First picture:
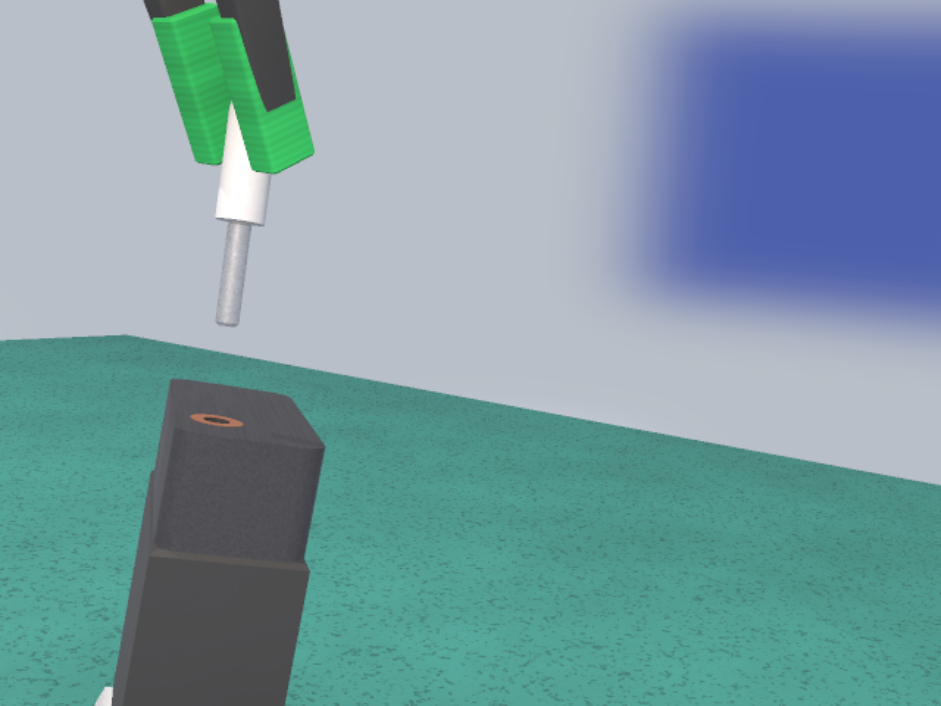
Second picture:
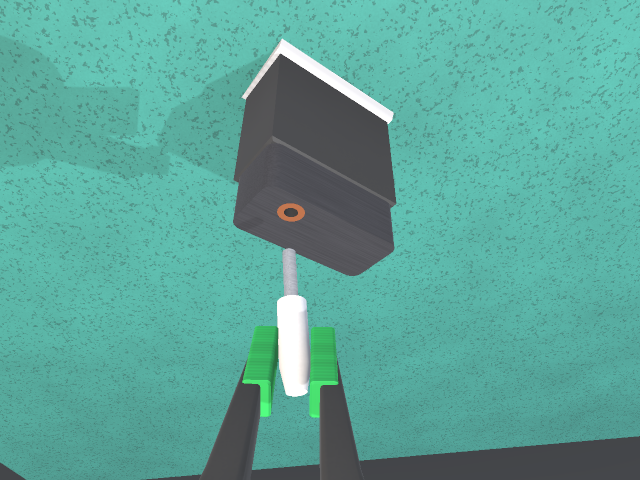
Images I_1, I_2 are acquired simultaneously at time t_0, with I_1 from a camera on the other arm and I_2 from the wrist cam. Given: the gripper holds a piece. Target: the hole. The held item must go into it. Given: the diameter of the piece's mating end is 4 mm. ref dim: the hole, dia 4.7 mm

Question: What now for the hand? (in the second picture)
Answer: Swing the piece's rear end 5.2° to the left, pivoting on its tip. Move the piece 1 mm further from the camera. Then guide it straight in.
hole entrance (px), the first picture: x=216, y=420
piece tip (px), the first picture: x=226, y=326
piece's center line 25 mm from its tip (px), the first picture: x=245, y=181
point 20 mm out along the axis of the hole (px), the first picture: x=237, y=307
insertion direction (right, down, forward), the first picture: [-0.19, 0.98, 0.08]
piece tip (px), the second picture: x=288, y=250
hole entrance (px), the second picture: x=291, y=212
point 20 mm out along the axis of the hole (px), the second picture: x=288, y=262
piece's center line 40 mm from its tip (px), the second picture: x=295, y=377
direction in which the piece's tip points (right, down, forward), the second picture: [-0.08, -0.80, 0.59]
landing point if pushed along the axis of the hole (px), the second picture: x=291, y=209
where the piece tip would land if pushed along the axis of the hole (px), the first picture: x=209, y=420
